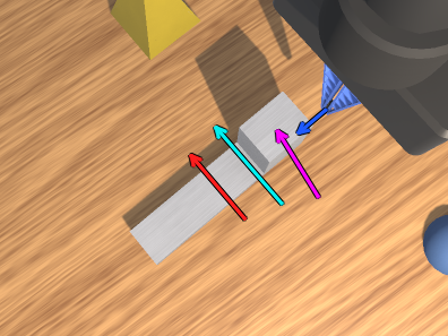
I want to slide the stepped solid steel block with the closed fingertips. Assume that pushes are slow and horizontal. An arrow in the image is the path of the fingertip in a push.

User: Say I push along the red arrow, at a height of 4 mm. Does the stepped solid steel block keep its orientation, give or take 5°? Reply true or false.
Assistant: false
